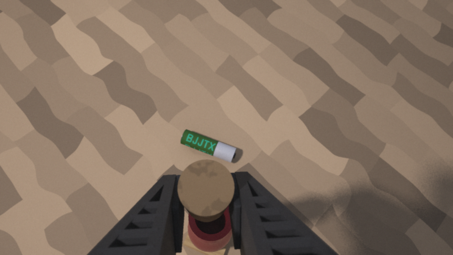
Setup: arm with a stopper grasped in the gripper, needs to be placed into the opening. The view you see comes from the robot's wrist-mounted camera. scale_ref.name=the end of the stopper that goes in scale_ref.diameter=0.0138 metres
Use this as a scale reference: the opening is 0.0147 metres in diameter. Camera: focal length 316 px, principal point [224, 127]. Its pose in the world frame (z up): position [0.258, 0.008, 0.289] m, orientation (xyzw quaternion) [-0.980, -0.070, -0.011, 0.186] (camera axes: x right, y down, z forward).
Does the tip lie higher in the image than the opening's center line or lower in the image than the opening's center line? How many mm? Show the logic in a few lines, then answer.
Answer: Tip at [206, 207], opening at [211, 216]
Gap along the axis ≈ 21.1 mm
Pushed straight in, it lands at [206, 213]
Its miss has a component of 2.9 px toward the top of the picture
Scale that way ≈ 2.34 px/mm
Offset = 2.9 / 2.34 = 1.2 mm
Answer: Higher, 1.2 mm
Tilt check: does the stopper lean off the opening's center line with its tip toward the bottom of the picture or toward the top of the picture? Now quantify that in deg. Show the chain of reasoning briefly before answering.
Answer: Tip at [206, 207]
30 mm back along its center line: [206, 194]
If it were straight, that would be at [206, 194]
The difference has a component of 0.1 px toward the top of the picture
At about 3.47 px/mm, that's 0.1 / 3.47 = 0.0 mm
Its tail end leans asin(0.0 / 30) = 0° that way
Answer: 0°
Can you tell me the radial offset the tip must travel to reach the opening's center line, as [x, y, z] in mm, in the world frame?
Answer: [2.2, -0.9, 0.0]
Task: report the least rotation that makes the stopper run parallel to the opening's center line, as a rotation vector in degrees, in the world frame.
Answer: [0, 0, 0]
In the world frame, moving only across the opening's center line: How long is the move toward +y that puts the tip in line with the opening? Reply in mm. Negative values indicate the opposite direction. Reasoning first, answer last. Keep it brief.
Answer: Move to the right ≈ 2.0 mm, along [0.99, 0.13, 0.00]
Move toward the bottom of the picture ≈ 1.2 mm, along [0.13, -0.99, 0.00]
y: 2.0 × 0.13 + 1.2 × -0.99 = -0.9 mm
Answer: -0.9
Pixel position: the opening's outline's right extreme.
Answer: [228, 216]
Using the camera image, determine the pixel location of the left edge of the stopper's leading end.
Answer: [192, 207]
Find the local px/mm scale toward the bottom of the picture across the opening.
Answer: 2.3
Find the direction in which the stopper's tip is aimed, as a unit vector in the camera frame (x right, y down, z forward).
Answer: [-0.05, 0.36, 0.93]
